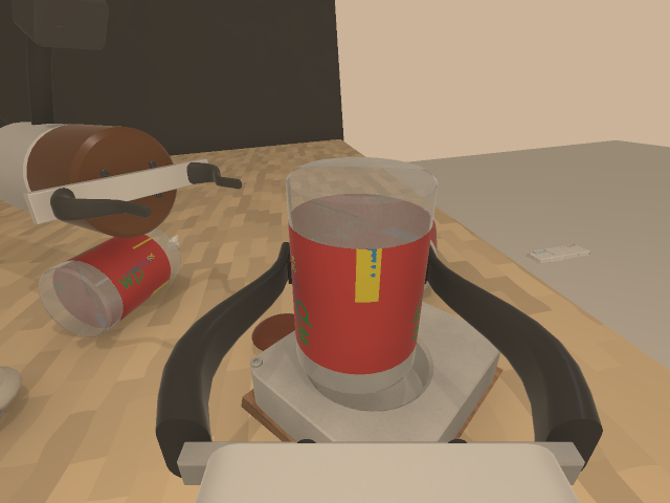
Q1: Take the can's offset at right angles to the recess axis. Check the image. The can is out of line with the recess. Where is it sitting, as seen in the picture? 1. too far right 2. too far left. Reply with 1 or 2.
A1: 2
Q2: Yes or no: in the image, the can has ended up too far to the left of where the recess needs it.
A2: Yes
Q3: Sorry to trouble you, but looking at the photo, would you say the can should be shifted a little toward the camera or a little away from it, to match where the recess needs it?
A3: away
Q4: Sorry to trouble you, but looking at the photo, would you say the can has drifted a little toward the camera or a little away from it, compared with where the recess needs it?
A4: toward
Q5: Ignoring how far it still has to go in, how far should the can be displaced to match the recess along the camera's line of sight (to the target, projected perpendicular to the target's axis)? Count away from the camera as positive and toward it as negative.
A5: +2.5 mm
